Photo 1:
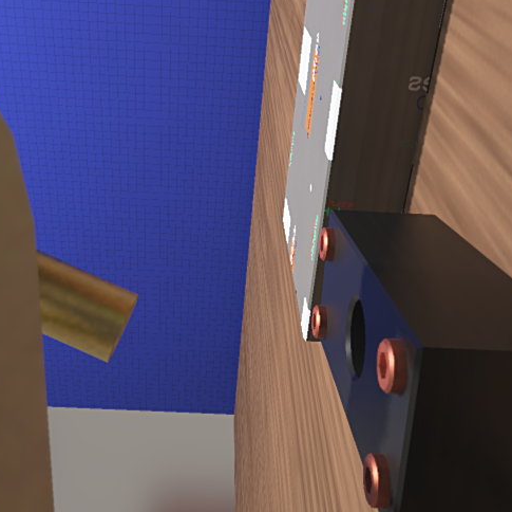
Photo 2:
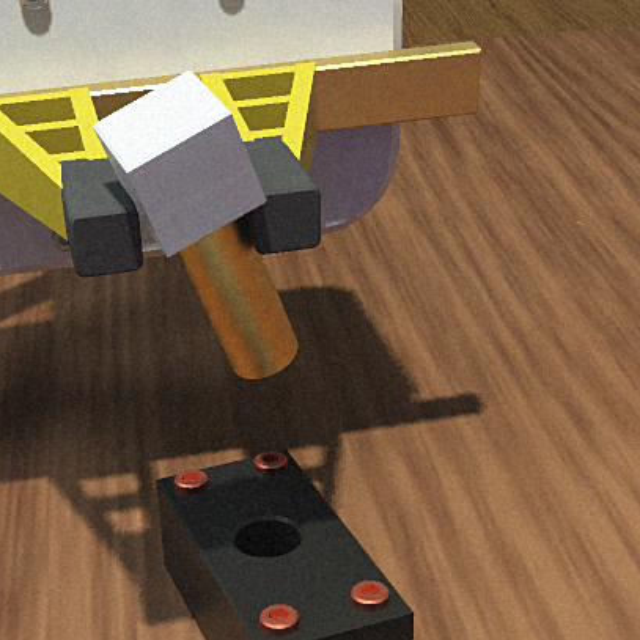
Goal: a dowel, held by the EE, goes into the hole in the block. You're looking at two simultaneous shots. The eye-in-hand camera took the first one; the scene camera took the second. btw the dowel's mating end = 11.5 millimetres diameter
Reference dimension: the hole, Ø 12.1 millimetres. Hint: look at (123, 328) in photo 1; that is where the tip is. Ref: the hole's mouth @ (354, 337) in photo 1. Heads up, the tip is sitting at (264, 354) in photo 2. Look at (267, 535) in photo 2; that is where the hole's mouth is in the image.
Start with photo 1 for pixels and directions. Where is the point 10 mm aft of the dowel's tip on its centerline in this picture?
(65, 302)
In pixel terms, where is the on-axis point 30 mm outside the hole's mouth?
(165, 329)
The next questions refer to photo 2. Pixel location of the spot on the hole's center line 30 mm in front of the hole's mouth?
(260, 388)
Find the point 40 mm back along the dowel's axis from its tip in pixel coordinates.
(173, 150)
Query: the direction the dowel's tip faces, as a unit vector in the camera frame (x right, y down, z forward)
[0.35, 0.61, 0.71]
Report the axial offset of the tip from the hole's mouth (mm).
36.7 mm
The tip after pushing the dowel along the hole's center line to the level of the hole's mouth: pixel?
(272, 538)
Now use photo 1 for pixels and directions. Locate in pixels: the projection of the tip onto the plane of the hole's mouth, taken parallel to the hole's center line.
(353, 338)
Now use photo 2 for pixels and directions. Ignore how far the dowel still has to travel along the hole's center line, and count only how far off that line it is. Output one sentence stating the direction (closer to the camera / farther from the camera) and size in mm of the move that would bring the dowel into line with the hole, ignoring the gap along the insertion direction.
Move it 0.8 mm farther from the camera.
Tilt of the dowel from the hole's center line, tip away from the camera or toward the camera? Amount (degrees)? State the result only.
away, 13°
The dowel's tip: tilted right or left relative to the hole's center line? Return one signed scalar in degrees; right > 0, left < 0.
+17
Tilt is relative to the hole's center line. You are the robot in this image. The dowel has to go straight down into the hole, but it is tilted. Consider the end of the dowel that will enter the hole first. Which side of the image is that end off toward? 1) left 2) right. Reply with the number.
2
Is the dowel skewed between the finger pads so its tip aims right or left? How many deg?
right, 19°
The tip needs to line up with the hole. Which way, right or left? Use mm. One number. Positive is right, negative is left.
-0.9
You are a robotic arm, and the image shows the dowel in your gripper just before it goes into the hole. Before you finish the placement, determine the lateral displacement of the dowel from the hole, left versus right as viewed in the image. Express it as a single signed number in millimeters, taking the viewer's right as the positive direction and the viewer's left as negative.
+0.9 mm
